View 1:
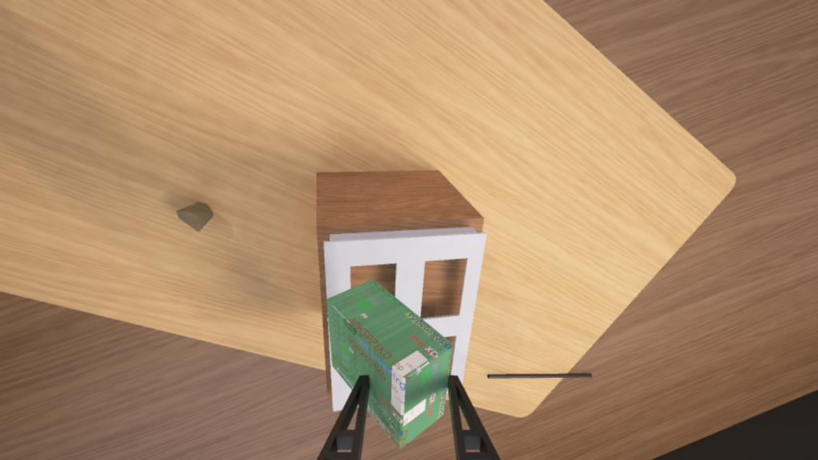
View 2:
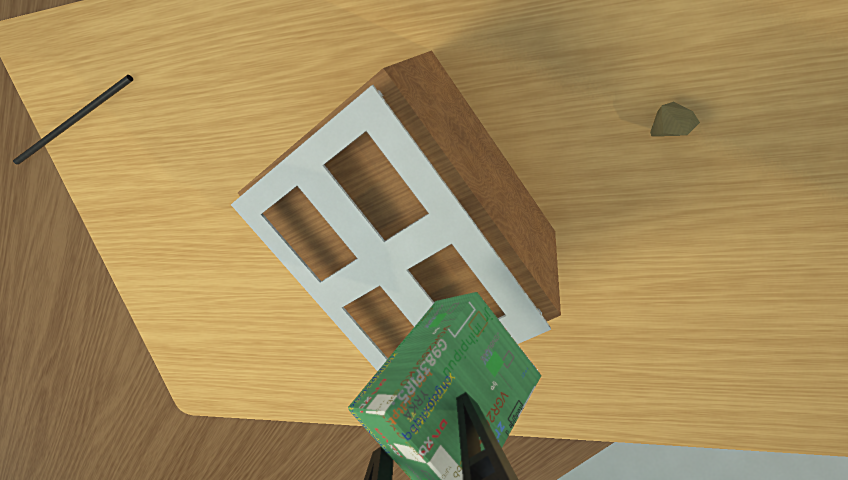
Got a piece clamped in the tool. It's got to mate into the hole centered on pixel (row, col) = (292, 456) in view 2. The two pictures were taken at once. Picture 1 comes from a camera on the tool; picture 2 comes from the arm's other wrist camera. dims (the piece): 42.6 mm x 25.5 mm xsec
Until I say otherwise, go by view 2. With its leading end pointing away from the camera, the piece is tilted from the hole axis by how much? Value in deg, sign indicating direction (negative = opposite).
-20
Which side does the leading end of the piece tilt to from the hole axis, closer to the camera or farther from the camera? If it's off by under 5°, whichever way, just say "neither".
Closer
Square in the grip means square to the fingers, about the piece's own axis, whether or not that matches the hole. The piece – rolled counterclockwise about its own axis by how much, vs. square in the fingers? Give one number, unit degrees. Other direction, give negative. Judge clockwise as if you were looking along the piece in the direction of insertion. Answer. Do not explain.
-3
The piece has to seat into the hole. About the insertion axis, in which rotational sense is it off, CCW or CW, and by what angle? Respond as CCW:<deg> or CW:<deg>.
CCW:2
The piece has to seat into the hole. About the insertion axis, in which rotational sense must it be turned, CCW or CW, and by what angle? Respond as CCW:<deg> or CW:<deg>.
CW:2
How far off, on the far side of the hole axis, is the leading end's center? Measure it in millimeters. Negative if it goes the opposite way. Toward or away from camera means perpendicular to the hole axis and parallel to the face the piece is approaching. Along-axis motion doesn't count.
-5
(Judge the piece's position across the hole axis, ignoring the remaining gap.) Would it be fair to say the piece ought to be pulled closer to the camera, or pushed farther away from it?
pushed
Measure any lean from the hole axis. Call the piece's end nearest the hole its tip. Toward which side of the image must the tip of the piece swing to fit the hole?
Left
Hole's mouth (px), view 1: (373, 296)
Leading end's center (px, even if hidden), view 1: (351, 322)
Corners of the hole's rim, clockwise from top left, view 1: (350, 266), (396, 263), (394, 322), (351, 327)
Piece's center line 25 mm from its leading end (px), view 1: (381, 352)
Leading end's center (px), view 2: (487, 335)
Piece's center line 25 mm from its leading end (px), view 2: (454, 384)
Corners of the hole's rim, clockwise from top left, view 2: (406, 270), (451, 243), (506, 315), (460, 337)
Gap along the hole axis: 31 mm
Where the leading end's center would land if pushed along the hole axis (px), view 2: (494, 293)
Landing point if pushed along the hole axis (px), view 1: (346, 286)
